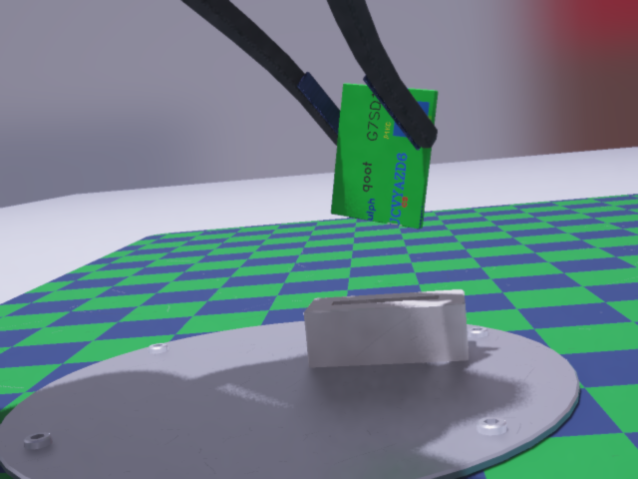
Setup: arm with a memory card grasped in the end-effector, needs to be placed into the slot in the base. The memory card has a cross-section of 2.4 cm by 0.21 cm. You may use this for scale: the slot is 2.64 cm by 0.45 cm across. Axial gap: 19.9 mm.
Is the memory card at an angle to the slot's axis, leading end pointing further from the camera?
yes
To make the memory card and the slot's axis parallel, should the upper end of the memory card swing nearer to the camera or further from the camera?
further
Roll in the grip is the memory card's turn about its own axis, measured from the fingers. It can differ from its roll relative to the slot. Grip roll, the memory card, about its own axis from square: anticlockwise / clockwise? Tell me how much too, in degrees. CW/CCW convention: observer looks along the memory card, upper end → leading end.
18° anticlockwise
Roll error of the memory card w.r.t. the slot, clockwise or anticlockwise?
clockwise
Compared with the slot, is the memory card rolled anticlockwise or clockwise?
clockwise
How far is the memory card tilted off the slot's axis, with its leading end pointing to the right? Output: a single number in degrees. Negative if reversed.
-11
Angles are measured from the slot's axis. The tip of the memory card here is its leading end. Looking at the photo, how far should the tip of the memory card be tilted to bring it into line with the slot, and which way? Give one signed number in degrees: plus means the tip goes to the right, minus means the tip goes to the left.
11°
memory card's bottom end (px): [375, 221]
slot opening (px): [385, 300]
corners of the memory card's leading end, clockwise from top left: [330, 214], [334, 213], [422, 228], [418, 229]
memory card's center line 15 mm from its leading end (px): [381, 159]
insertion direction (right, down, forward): [0.09, 0.99, 0.12]
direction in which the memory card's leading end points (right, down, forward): [-0.09, 0.98, 0.16]
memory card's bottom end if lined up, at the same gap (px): [378, 220]
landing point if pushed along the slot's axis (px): [381, 302]
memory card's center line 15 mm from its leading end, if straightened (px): [370, 158]
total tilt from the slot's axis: 11°
